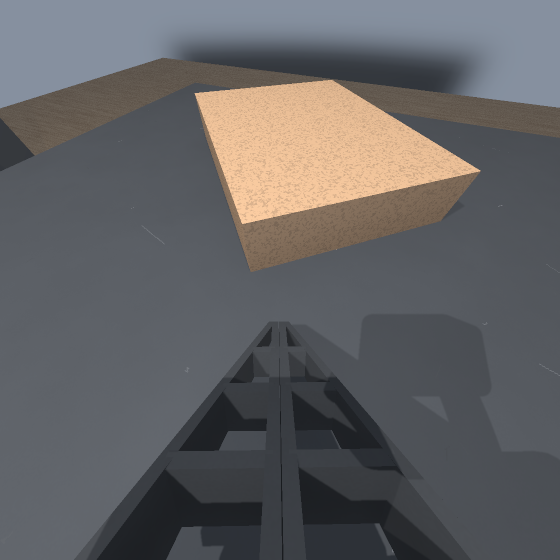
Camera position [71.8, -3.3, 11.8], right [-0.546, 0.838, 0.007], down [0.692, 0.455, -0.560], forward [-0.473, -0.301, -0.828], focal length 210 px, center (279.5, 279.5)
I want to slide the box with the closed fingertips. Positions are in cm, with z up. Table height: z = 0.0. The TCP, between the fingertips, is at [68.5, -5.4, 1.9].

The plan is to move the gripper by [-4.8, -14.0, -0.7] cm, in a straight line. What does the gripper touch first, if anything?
Nothing

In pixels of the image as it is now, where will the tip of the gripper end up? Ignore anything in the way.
[169, 195]

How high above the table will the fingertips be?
1.2 cm

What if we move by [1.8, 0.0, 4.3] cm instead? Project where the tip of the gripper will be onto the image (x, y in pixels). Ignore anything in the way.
[244, 321]

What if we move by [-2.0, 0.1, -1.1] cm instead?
[298, 306]

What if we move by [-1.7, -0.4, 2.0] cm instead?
[292, 276]

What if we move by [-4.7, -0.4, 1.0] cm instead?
[318, 251]
